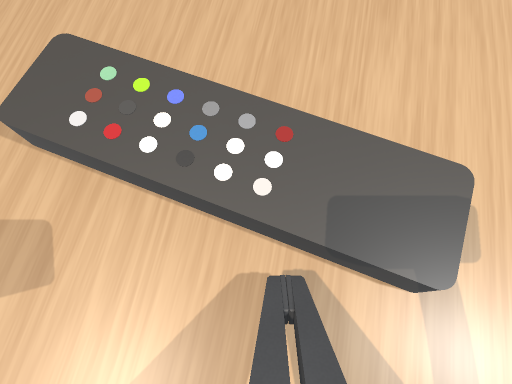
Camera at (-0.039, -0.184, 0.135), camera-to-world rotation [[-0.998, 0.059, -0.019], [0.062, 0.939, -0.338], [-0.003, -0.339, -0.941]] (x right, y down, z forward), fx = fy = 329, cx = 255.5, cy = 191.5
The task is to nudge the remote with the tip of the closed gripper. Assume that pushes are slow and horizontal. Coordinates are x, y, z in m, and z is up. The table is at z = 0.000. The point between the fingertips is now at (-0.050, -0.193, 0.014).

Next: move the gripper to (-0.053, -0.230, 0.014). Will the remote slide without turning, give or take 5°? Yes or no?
No

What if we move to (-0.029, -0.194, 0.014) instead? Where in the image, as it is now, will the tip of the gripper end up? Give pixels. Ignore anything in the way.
(226, 282)
